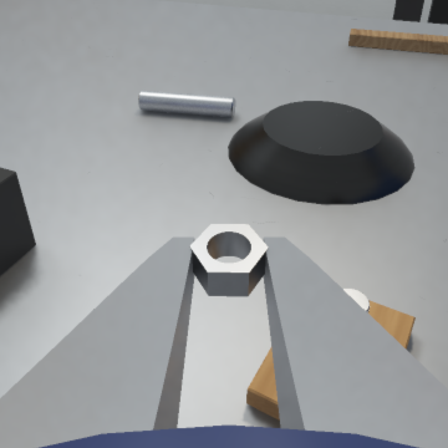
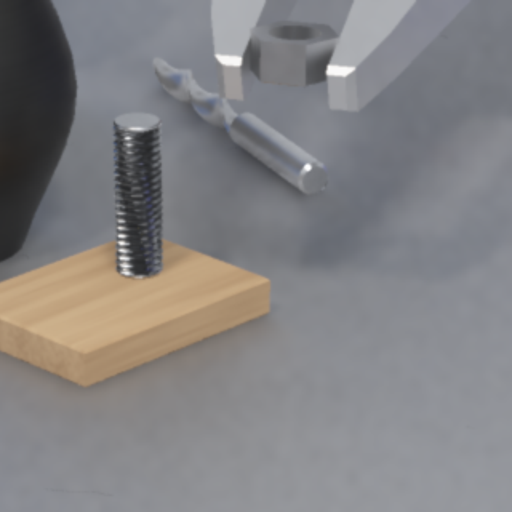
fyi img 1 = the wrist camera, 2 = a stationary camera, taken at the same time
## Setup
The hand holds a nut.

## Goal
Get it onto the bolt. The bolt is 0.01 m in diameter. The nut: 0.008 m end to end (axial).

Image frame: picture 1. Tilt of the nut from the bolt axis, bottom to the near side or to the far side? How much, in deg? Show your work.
Bottom at (229, 271)
10 mm back along its center line: (229, 242)
If it were straight, that would be at (229, 240)
The difference has a component of 1.6 px to the near side
At about 2.85 px/mm, that's 1.6 / 2.85 = 0.6 mm
Its rear end leans asin(0.6 / 10) = 3° that way, so its bottom points to the far side
Answer: 3 degrees to the far side
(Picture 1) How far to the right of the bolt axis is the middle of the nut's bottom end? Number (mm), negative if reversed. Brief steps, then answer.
Bottom at (229, 271), bolt at (351, 301)
Gap along the axis ≈ 12.3 mm
Pushed straight on, it lands at (228, 306)
Its miss has a component of 121.2 px left
Scale that way ≈ 3.87 px/mm
Offset = 121.2 / 3.87 = 31.3 mm
Answer: -31.3
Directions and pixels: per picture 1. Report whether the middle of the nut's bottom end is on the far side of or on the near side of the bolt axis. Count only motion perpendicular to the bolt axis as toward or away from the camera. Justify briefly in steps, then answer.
Picture 1: bottom at (229, 271), bolt at (351, 301)
Picture 2: bottom at (293, 74), bolt at (137, 120)
Let g be the gap along the axis, d the offset away from picture 1's camera, and s the offset to the right in picture 1
s ≈ -31.3 mm
In picture 1 it looks -0.3 mm out along the axis: 0.7 g + 0.7 d + 0.12 s = -0.3
In picture 2 it looks 8.7 mm out along the axis: 0.94 g - 0.3 d + 0.16 s = 8.7
Solving: g = 12.2 mm, d = -7.3 mm
Answer: near side
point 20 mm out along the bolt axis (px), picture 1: (362, 243)
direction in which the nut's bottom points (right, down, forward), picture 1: [0.00, 0.81, 0.59]
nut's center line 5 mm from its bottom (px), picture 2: (294, 49)
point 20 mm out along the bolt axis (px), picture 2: (135, 25)
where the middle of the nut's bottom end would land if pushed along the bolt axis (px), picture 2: (293, 132)
